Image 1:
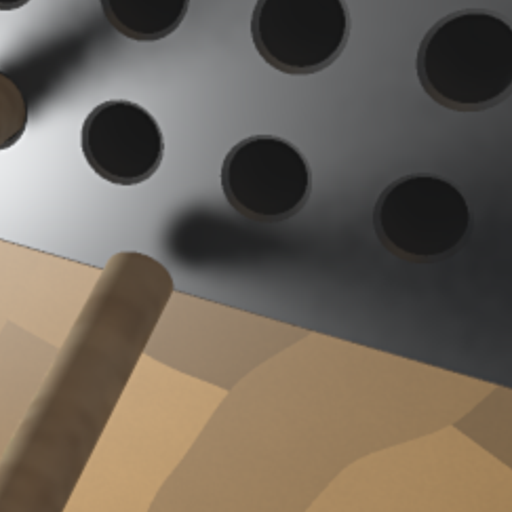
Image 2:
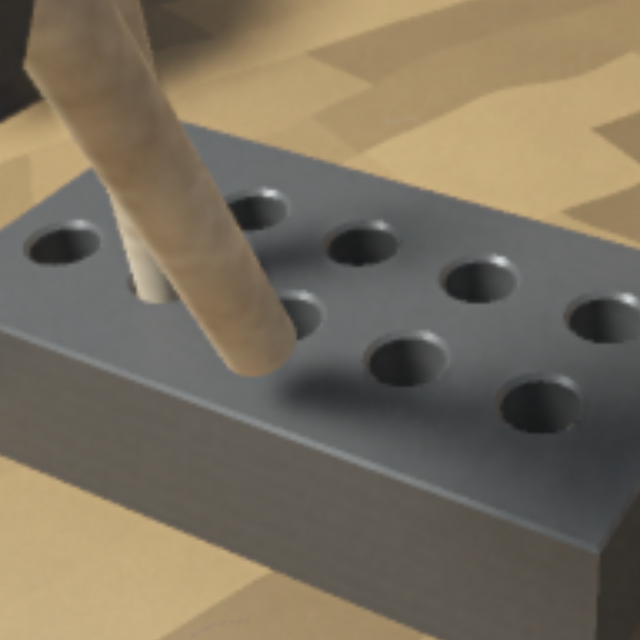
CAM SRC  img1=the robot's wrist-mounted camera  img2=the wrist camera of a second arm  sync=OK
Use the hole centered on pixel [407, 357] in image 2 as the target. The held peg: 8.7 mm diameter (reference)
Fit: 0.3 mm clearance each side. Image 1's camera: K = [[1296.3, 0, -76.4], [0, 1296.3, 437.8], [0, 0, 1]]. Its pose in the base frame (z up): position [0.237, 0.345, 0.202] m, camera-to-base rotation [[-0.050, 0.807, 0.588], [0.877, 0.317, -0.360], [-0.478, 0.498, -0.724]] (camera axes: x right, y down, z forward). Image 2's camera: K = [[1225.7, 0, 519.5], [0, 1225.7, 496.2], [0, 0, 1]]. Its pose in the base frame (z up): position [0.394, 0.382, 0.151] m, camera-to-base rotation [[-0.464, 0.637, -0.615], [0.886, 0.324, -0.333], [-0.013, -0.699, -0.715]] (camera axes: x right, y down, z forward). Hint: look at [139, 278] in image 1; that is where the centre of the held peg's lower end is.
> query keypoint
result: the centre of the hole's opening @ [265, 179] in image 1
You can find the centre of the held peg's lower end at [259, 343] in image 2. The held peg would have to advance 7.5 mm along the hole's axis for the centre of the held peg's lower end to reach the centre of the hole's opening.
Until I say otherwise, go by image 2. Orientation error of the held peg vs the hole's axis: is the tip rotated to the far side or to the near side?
Far side
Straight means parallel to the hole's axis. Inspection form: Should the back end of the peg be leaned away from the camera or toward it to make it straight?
The back end should be leaned 17° away from the camera.
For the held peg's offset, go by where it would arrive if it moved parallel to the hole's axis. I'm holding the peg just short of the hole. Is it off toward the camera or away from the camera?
It's off toward the camera.
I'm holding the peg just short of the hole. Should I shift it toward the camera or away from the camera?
I should shift it away from the camera.
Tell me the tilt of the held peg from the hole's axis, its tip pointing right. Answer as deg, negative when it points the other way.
11
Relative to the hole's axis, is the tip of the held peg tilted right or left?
Right
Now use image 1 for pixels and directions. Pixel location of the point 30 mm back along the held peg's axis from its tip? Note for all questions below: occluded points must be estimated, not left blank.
[41, 466]
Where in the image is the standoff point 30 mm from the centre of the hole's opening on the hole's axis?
[179, 285]
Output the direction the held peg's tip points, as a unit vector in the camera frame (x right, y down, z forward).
[0.44, -0.75, 0.49]
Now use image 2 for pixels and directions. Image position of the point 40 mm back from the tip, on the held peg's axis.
[98, 81]
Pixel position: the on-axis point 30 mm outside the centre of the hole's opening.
[384, 129]
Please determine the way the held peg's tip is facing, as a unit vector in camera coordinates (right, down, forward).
[0.15, 0.43, 0.89]
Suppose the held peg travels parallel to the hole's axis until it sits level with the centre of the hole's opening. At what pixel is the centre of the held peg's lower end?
[269, 394]
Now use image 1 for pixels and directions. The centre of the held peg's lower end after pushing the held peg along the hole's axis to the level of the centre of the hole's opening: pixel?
[160, 253]
